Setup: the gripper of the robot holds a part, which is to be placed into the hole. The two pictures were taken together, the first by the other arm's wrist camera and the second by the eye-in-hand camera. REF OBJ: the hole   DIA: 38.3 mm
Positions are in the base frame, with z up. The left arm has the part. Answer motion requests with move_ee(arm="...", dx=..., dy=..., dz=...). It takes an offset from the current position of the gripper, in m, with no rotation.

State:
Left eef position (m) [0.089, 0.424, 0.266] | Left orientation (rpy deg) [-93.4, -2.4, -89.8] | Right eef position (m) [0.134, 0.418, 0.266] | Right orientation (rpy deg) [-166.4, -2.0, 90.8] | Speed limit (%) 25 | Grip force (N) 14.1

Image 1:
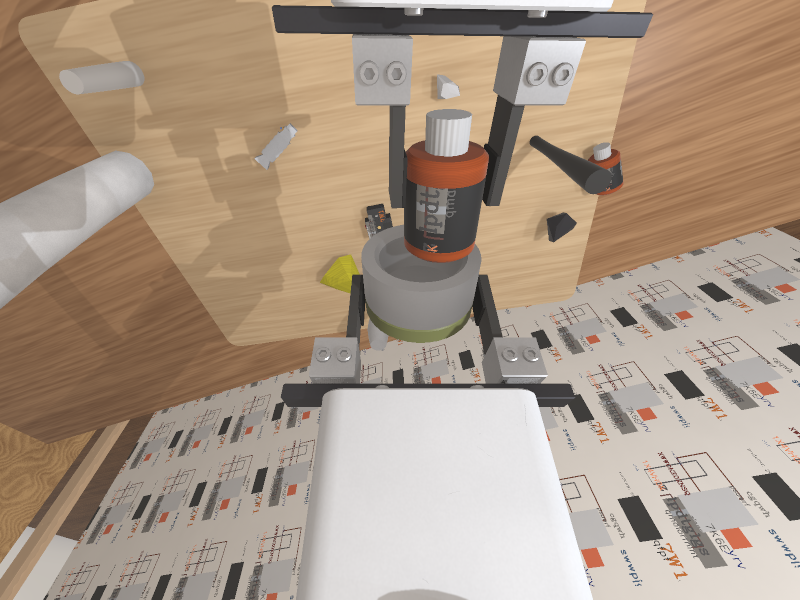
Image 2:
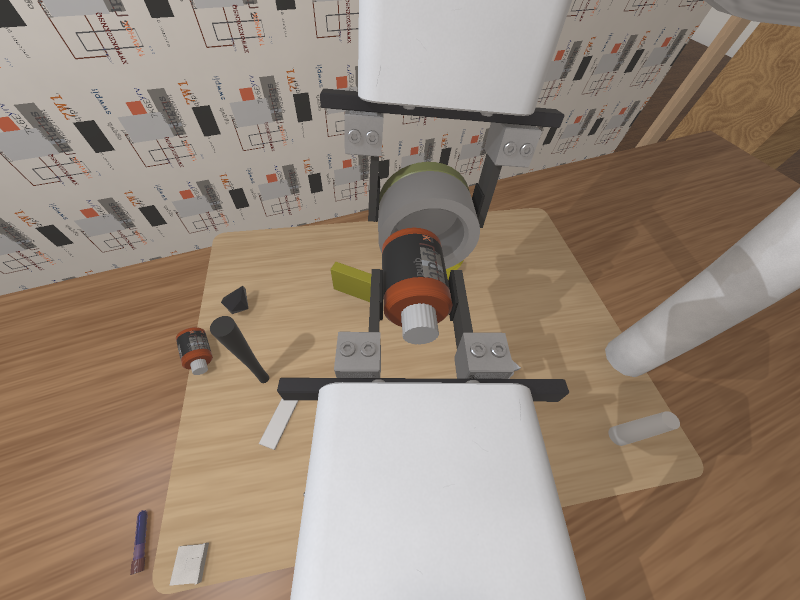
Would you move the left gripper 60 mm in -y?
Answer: move_ee(arm="left", dx=0.000, dy=-0.060, dz=0.000)
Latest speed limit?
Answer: 25%
